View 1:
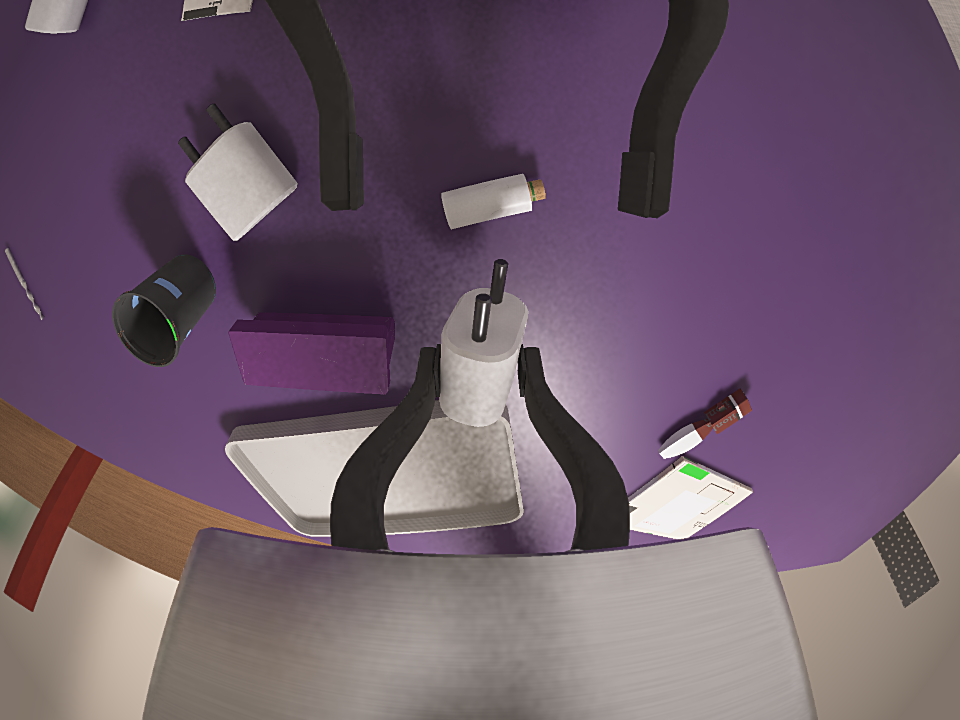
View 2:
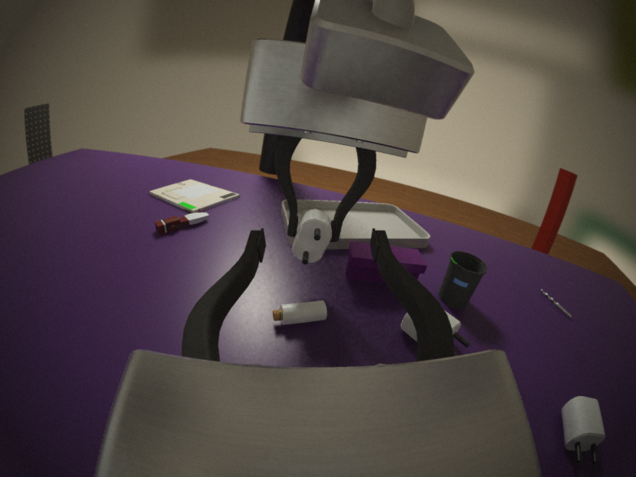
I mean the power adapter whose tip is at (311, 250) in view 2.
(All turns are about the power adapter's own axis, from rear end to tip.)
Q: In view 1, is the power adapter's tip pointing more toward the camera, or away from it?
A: toward
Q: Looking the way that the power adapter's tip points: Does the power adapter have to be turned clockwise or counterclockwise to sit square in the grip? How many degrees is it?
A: 17° clockwise
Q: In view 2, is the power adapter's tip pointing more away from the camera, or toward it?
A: toward
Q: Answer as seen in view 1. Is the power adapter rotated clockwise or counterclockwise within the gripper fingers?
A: clockwise
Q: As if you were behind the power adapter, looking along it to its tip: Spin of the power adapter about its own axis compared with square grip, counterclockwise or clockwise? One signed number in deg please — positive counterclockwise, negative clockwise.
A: +17
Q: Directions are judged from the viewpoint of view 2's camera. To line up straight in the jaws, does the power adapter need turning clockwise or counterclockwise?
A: counterclockwise
